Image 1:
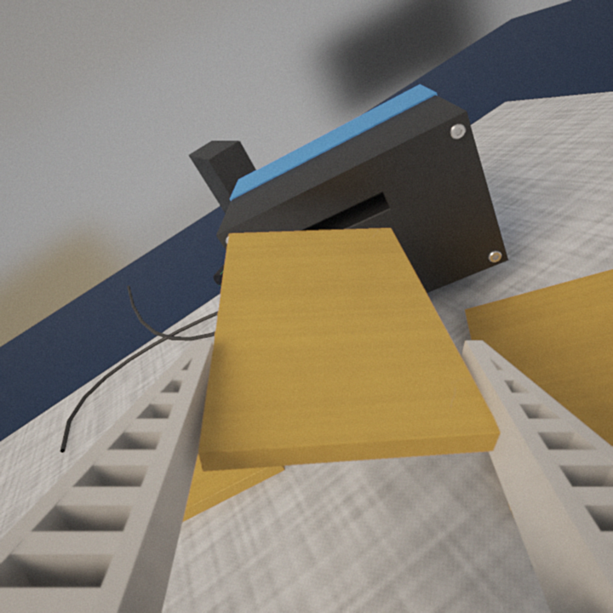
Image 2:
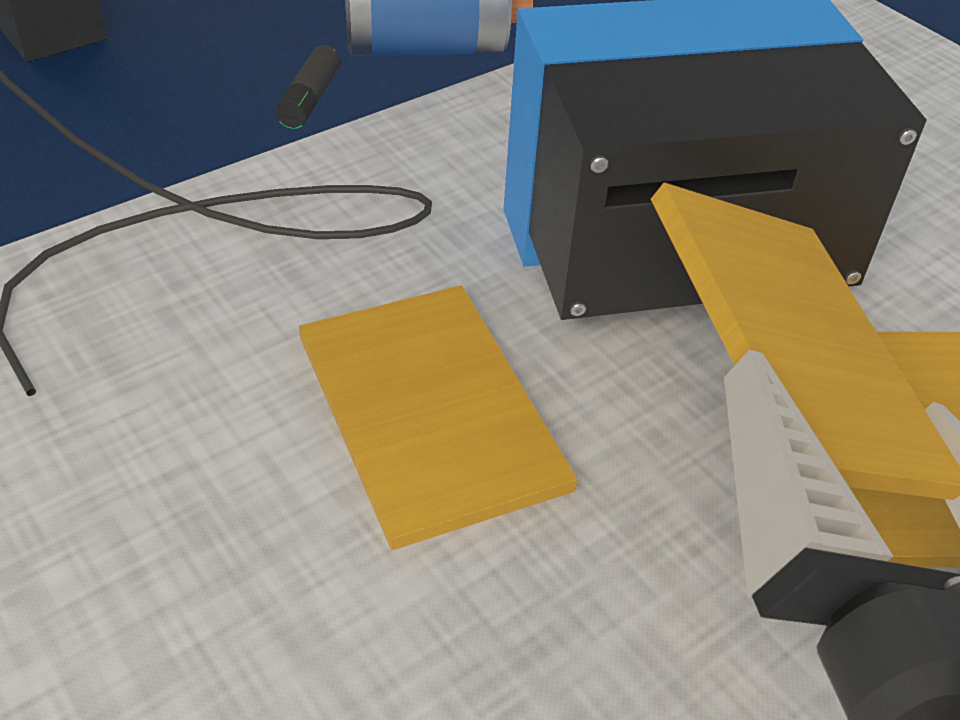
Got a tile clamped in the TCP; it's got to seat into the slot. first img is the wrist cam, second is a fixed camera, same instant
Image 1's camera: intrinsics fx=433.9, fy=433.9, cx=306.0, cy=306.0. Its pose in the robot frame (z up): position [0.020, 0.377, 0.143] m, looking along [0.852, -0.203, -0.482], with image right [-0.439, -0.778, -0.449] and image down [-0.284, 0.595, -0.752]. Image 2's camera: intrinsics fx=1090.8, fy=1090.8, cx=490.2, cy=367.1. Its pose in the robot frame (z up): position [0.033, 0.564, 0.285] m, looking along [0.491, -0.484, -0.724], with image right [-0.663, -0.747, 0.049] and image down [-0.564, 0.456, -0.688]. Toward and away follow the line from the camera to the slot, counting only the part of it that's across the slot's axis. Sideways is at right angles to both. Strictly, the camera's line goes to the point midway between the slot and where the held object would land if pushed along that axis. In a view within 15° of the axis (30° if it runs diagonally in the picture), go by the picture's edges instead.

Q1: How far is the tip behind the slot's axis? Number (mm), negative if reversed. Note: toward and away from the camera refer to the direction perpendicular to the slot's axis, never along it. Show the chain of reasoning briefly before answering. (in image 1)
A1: Image 1: tip at x=310, y=238, slot at x=319, y=231
Image 2: tip at x=735, y=214, slot at x=702, y=188
Let g be the gap along the axis, d the offset away from image 1's camera, and s the offset to the right in image 1
s ≈ -3.8 mm
In image 1 it looks 2.2 mm out along the axis: 0.39 g + 0.92 d + 0.02 s = 2.2
In image 2 it looks 11.7 mm out along the axis: 0.69 g + 0.39 d + 0.6 s = 11.7
Solving: g = 24.8 mm, d = -8.0 mm
So: -8.0

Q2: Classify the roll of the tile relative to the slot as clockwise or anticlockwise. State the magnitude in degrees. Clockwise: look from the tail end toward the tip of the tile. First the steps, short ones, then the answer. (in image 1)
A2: Across its tip, its midline runs from x=229, y=241 to x=389, y=235
Matched to the slot, that would run from x=241, y=271 to x=385, y=201
So it's rolled about 27° clockwise
So: clockwise, 27°

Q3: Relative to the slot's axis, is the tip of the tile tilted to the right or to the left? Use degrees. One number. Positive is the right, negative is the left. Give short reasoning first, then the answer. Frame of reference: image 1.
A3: Tip at x=310, y=238
50 mm back along its center line: x=325, y=313
If it were straight, that would be at x=312, y=305
The difference has a component of 13.0 px to the right
At about 3.31 px/mm, that's 13.0 / 3.31 = 3.9 mm
Its tail end leans asin(3.9 / 50) = 4° that way, so its tip points to the left
So: -4

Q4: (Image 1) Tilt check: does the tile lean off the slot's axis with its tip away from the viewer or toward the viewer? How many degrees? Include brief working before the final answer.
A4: Tip at x=310, y=238
50 mm back along its center line: x=325, y=313
If it were straight, that would be at x=312, y=305
The difference has a component of 8.1 px away from the viewer
At about 2.77 px/mm, that's 8.1 / 2.77 = 2.9 mm
Its tail end leans asin(2.9 / 50) = 3° that way, so its tip points toward the viewer
So: toward, 3°

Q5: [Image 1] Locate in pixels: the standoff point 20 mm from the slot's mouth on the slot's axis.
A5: x=320, y=250

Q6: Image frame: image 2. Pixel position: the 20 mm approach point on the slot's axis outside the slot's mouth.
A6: x=724, y=227

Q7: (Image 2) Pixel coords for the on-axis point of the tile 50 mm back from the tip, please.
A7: x=804, y=336

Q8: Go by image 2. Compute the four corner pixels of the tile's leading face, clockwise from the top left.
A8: x=663, y=182, x=812, y=228, x=798, y=243, x=650, y=198

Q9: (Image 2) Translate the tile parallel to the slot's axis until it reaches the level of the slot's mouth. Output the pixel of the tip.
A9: x=707, y=166

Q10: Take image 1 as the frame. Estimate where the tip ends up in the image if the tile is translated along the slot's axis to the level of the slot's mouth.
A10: x=310, y=215
